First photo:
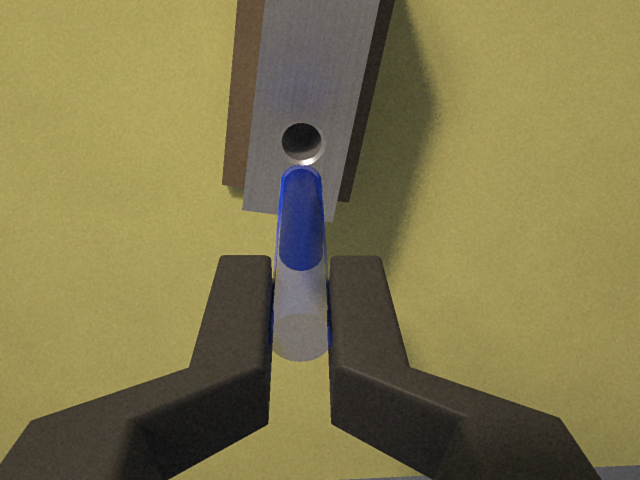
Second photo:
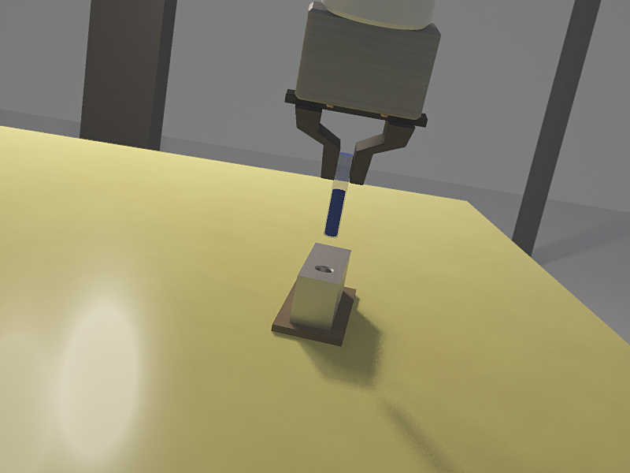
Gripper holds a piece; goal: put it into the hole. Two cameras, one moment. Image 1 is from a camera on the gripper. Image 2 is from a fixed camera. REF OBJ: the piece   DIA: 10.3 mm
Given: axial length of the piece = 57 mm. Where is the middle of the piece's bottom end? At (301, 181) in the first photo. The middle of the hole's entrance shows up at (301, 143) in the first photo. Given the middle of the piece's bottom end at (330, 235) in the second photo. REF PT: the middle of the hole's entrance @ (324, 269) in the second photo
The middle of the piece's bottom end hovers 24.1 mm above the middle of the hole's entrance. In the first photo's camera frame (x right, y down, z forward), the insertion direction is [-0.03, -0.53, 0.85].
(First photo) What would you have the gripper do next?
It's lined up and straight, so guide it straight in.
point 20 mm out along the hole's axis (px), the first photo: (301, 173)
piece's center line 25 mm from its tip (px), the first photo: (301, 234)
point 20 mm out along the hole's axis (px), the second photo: (329, 241)
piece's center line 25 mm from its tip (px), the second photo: (337, 200)
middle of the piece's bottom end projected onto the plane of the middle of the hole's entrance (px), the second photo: (324, 269)
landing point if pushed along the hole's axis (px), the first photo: (301, 144)
